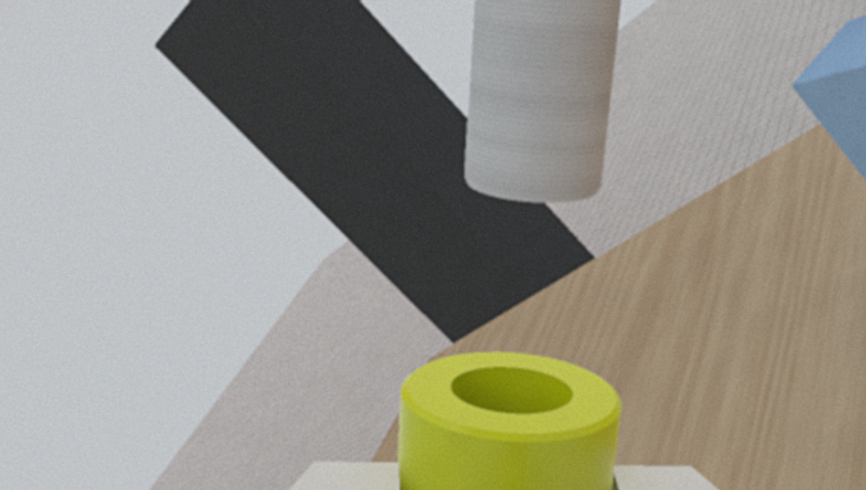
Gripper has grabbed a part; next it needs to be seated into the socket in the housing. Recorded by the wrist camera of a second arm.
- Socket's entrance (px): (511, 389)
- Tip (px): (532, 185)
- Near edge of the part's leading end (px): (531, 201)
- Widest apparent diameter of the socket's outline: 123 px
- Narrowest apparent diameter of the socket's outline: 47 px
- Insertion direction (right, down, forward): [-0.06, 0.93, 0.36]
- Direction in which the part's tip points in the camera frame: [-0.06, 0.92, 0.39]
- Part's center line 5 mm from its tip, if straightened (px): (539, 100)
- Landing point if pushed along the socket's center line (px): (514, 411)
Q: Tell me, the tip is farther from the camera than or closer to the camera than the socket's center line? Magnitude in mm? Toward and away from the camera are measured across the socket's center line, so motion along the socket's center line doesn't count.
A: 3.7 mm closer
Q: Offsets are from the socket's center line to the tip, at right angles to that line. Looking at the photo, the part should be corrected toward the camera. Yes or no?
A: No
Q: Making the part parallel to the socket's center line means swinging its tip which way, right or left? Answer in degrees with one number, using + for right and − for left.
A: 0
